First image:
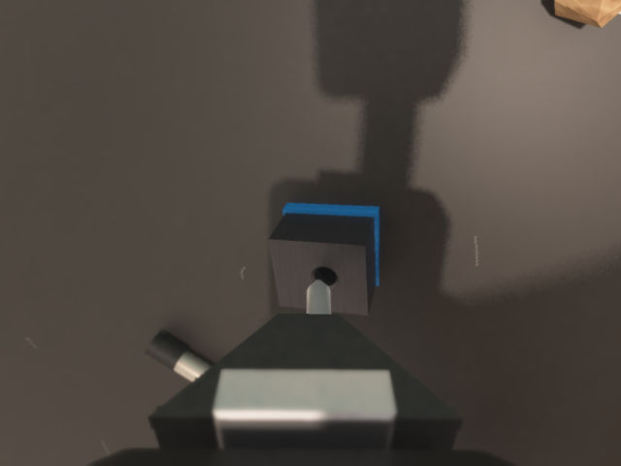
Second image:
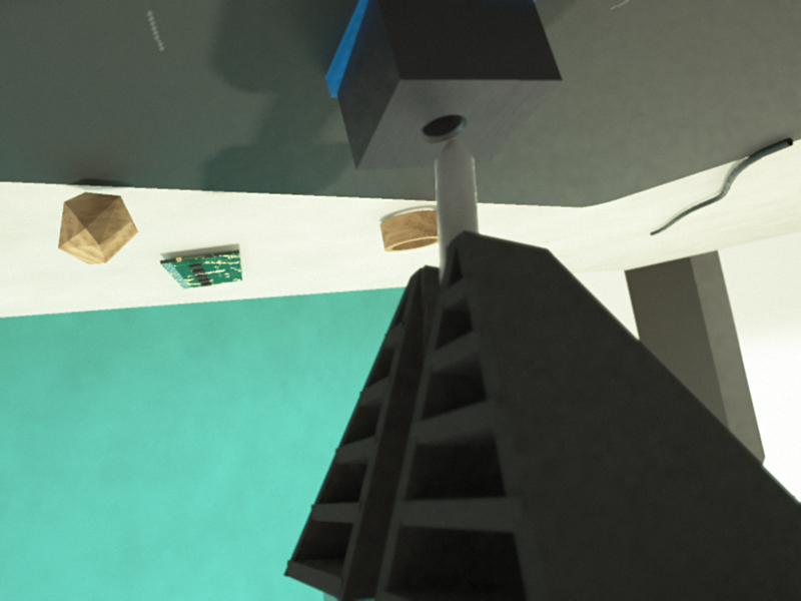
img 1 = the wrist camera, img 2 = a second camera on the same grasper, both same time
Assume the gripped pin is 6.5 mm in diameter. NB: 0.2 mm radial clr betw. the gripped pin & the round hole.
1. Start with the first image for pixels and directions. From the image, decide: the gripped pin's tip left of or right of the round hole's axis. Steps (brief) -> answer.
Tip at [318, 282], round hole at [324, 278]
Gap along the axis ≈ 2.5 mm
Pushed straight in, it lands at [320, 277]
Its miss has a component of 4.0 px left
Scale that way ≈ 3.46 px/mm
Offset = 4.0 / 3.46 = 1.2 mm
Final answer: left
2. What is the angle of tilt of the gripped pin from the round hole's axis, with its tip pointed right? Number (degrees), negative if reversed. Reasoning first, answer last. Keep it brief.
Tip at [318, 282]
10 mm back along its center line: [318, 306]
If it were straight, that would be at [308, 305]
The difference has a component of 9.8 px right
At about 3.75 px/mm, that's 9.8 / 3.75 = 2.6 mm
Its rear end leans asin(2.6 / 10) = 15° that way, so its tip points left
Final answer: -15
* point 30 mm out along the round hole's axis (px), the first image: [293, 353]
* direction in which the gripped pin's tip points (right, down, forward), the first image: [0.00, -0.55, 0.84]
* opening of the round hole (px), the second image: [443, 129]
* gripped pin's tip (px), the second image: [453, 143]
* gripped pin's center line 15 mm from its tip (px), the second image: [457, 222]
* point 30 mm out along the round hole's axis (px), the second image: [494, 298]
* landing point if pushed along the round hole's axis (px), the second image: [449, 129]
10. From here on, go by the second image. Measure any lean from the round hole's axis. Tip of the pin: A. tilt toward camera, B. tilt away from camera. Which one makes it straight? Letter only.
A
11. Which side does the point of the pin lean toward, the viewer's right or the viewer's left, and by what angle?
The viewer's right, 11°
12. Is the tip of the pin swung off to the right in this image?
Yes.
